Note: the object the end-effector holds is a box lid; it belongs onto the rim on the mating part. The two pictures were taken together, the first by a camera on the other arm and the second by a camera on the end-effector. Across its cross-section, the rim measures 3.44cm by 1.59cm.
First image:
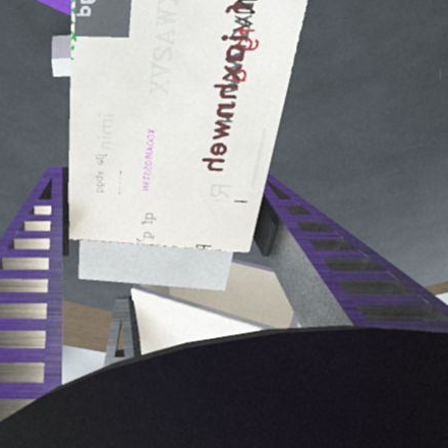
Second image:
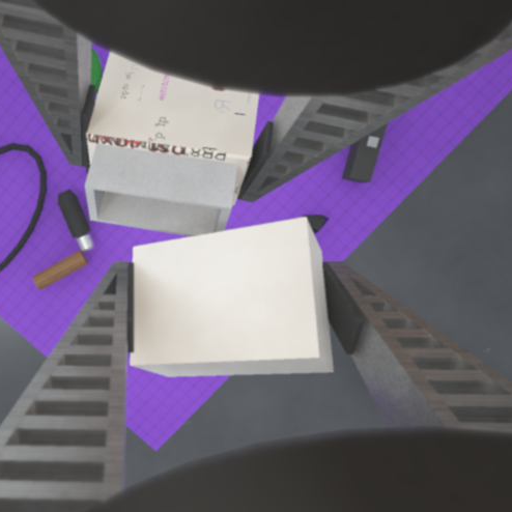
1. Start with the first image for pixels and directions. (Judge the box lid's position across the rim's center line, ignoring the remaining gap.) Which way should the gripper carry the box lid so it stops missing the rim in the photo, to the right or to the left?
It should carry it to the left.
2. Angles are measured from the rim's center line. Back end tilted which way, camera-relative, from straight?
Away from the camera.
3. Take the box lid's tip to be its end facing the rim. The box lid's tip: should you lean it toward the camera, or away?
away
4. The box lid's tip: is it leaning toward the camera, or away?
toward
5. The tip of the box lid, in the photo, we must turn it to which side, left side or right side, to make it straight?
right
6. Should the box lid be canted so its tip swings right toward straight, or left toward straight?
Right
